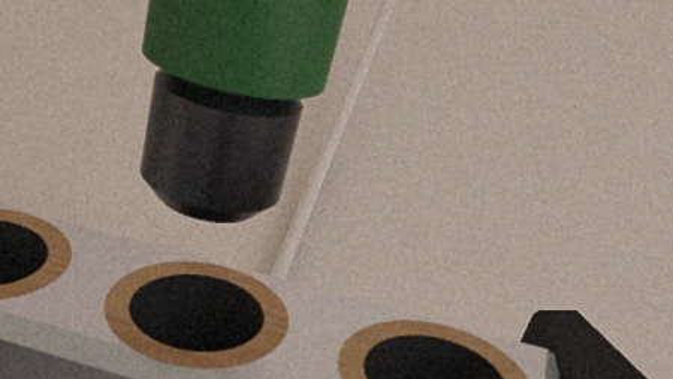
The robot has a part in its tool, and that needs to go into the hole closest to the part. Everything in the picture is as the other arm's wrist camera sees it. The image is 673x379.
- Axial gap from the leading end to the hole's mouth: 12 mm

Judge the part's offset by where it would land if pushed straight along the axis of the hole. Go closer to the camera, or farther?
Closer.

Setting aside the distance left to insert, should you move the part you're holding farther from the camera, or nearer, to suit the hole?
Nearer
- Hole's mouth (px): [196, 311]
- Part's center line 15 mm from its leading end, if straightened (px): [222, 57]
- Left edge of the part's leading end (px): [158, 191]
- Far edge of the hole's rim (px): [200, 274]

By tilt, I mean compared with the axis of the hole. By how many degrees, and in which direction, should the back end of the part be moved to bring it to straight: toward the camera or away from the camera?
5°, toward the camera

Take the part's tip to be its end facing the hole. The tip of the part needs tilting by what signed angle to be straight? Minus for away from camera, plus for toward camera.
-5°
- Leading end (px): [206, 201]

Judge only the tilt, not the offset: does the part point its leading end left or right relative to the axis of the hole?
Left

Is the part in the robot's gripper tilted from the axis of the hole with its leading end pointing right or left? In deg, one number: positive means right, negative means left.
-5
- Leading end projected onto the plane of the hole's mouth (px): [195, 298]
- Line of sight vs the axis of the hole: 56°
